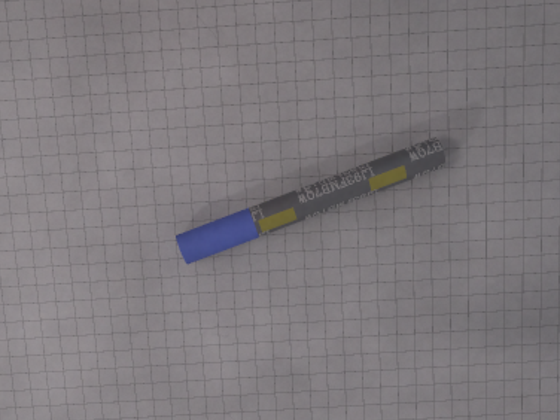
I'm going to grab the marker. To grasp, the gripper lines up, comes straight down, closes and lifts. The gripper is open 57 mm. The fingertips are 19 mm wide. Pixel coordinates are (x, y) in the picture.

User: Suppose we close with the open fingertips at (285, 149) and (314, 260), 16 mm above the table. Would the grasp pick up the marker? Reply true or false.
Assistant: false
